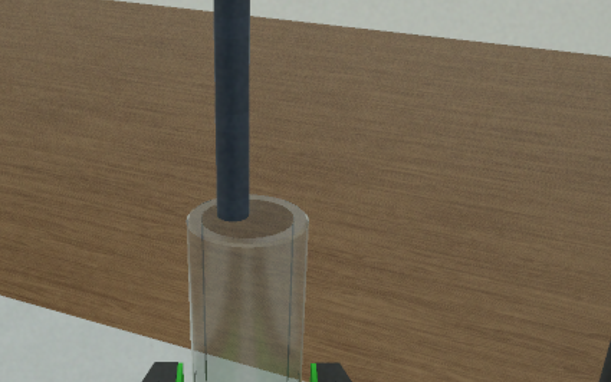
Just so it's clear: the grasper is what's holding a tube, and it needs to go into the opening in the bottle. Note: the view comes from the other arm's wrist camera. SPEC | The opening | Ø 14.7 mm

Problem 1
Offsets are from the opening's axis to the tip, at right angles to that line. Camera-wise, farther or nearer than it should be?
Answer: Nearer
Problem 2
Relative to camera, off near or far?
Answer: Near
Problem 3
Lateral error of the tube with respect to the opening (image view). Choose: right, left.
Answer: Left
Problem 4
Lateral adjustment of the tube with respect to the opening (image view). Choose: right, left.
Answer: Right
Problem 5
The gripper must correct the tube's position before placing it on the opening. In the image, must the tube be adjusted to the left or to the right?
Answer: To the right
